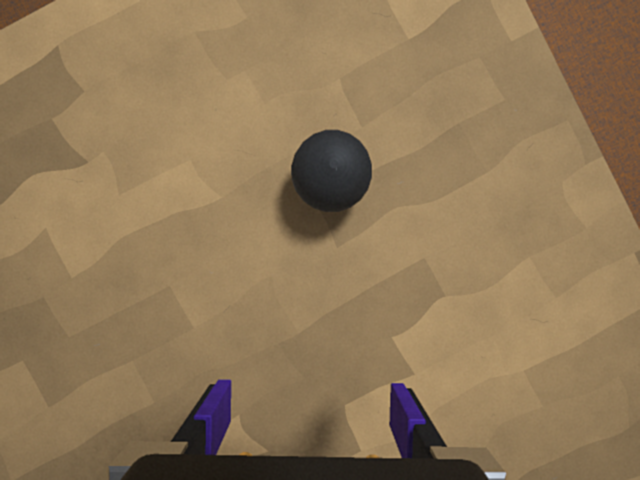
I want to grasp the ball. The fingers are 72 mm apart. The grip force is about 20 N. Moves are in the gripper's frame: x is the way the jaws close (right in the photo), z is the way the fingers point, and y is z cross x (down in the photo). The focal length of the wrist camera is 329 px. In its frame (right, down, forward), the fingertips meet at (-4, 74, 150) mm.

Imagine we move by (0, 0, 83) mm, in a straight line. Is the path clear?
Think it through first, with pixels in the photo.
Path of the gripper's tip: (310, 402) to (312, 341)
Height above the table: 78 mm to -5 mm
After 79 mm, a finger hits the table at (373, 331).
Answer: No.

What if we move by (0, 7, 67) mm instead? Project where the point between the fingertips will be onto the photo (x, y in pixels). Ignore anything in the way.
(311, 360)

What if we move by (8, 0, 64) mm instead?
(324, 351)
